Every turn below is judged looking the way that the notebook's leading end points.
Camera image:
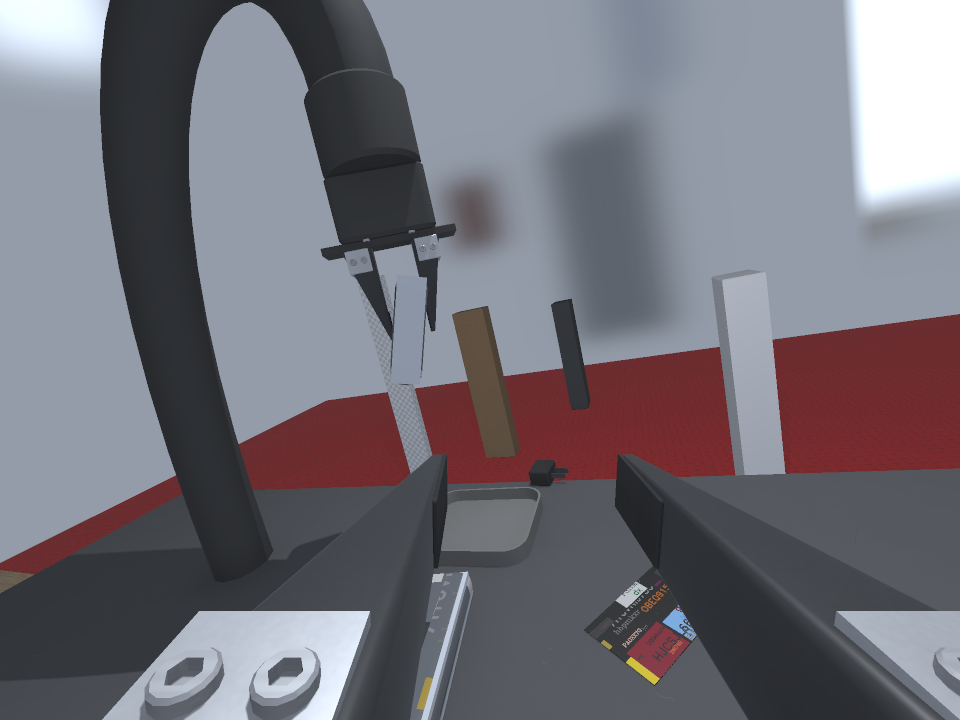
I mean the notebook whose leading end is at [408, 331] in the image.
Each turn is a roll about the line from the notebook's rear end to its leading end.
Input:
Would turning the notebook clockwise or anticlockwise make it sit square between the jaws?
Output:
Clockwise
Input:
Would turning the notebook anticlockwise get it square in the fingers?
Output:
No
